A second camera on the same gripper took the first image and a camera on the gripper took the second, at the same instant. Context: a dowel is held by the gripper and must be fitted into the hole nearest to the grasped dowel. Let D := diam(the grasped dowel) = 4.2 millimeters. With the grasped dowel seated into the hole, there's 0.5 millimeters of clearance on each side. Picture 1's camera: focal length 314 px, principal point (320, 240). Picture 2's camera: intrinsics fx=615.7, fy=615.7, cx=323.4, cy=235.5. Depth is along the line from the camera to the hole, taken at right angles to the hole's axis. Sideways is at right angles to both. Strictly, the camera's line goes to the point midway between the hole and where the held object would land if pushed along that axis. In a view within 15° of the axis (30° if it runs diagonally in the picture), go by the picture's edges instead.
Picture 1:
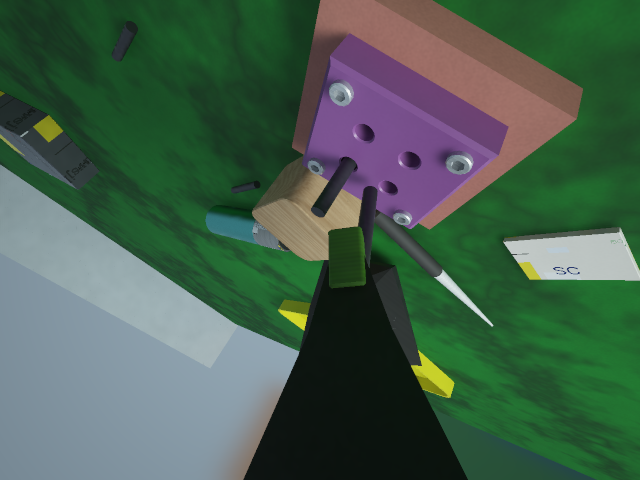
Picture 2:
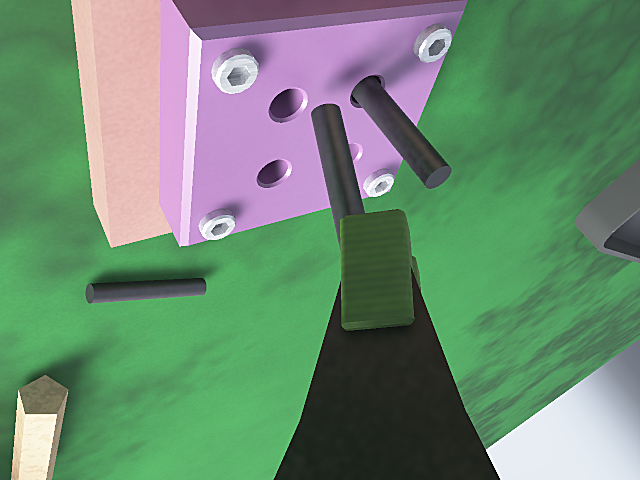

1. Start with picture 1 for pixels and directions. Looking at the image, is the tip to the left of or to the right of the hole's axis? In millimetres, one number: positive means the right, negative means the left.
-4.0

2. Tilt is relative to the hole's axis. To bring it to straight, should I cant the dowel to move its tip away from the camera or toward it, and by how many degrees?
Tip toward the camera, 15°
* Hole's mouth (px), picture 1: (387, 188)
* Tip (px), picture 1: (370, 191)
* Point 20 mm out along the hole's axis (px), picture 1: (359, 241)
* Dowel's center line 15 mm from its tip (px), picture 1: (365, 229)
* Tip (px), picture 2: (325, 112)
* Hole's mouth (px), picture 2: (288, 105)
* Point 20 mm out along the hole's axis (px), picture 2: (358, 205)
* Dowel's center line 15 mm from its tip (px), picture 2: (347, 207)
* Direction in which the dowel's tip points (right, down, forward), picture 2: [-0.19, -0.91, 0.37]
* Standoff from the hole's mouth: 3.6 mm
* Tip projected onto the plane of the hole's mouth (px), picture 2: (313, 96)
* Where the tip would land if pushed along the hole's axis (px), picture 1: (375, 182)

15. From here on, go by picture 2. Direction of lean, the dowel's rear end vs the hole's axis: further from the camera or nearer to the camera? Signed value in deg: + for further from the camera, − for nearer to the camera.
4
